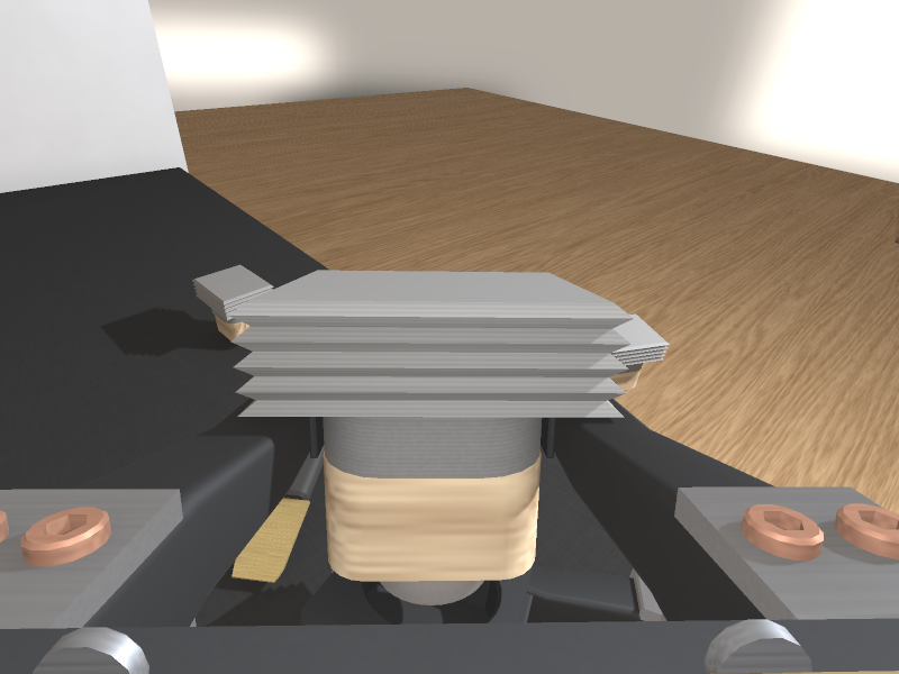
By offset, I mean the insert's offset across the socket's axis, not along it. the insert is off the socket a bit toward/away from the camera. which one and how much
away, 2 mm
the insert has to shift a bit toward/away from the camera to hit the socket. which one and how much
toward, 2 mm
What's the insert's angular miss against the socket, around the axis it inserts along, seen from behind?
20 degrees counterclockwise
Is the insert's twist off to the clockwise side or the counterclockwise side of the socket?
counterclockwise
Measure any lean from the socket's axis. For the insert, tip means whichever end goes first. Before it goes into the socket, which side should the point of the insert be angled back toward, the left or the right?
It should be angled back toward the left.
